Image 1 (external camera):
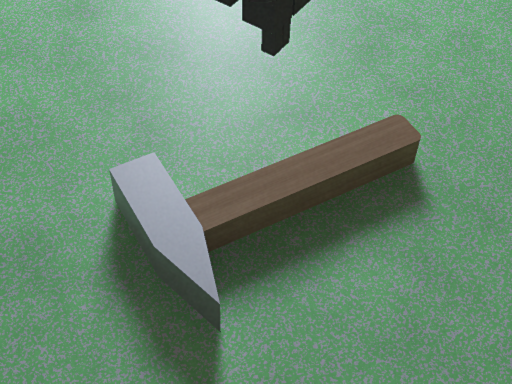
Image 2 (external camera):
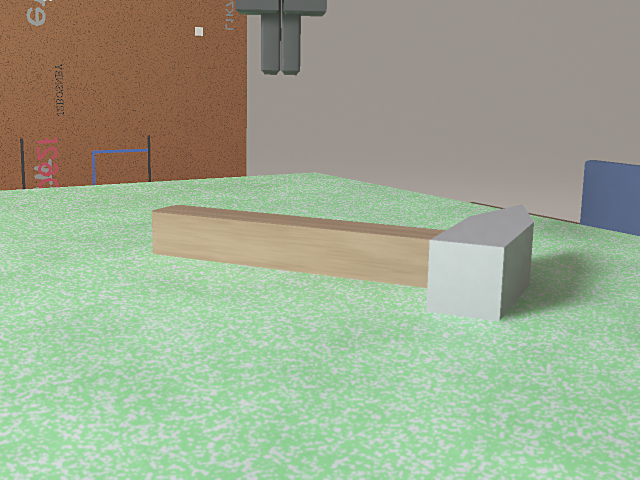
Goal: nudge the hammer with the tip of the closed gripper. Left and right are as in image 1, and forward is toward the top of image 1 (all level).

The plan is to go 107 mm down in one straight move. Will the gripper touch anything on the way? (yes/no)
yes
